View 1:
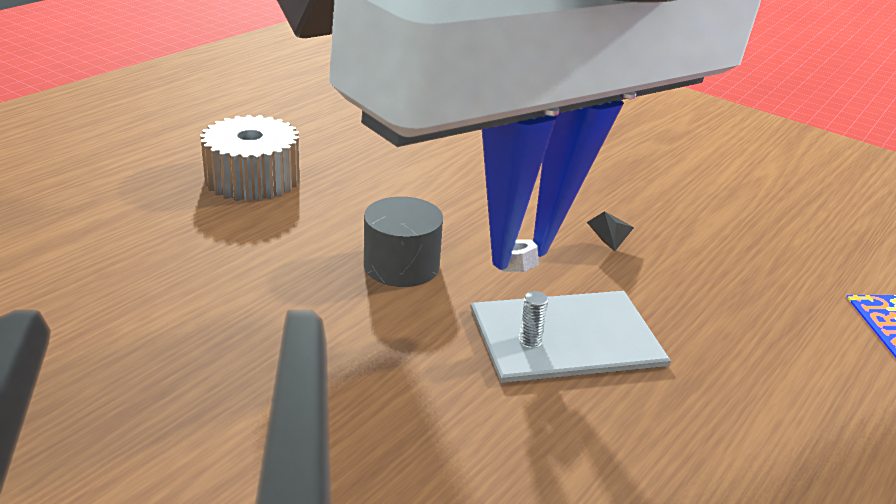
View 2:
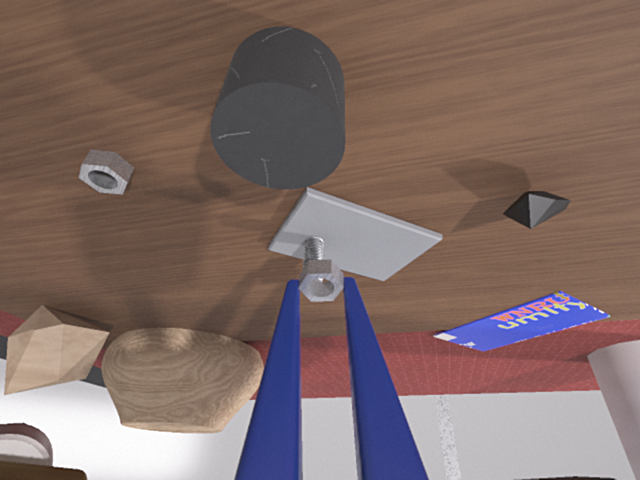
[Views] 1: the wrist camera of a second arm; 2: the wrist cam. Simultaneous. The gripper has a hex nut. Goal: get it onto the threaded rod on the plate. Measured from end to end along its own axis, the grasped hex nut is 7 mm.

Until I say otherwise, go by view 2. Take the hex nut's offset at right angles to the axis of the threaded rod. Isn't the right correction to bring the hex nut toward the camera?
No

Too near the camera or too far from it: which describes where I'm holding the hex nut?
Too near the camera.

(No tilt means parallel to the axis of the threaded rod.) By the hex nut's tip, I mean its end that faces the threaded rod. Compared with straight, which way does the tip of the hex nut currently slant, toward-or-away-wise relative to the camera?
Away from the camera

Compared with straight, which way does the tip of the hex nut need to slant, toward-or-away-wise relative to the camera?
Toward the camera

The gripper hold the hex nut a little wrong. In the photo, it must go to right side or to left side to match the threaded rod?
Left side

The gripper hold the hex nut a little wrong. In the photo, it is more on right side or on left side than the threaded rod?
Right side
